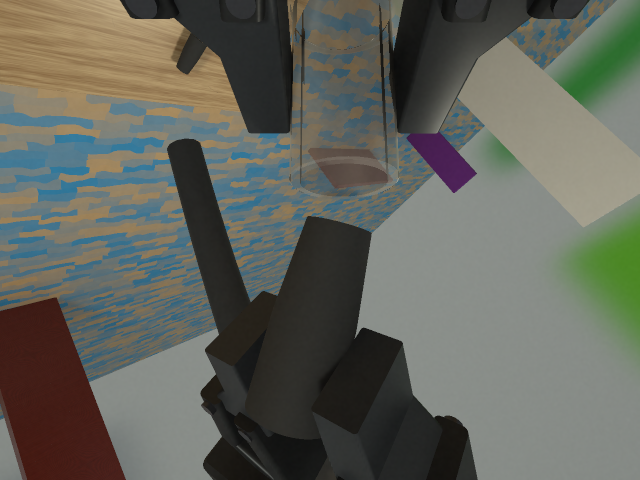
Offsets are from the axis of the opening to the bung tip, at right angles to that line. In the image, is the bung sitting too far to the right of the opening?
No
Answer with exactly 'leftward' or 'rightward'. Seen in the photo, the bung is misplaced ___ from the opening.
leftward
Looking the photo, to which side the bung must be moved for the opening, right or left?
Right
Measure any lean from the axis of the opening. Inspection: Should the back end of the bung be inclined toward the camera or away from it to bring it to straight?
The back end should be inclined 8° toward the camera.
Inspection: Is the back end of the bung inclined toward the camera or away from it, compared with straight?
The back end is inclined 8° away from the camera.
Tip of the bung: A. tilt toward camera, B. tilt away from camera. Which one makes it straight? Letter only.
B
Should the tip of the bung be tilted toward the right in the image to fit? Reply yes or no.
no
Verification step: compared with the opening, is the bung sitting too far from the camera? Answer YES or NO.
YES
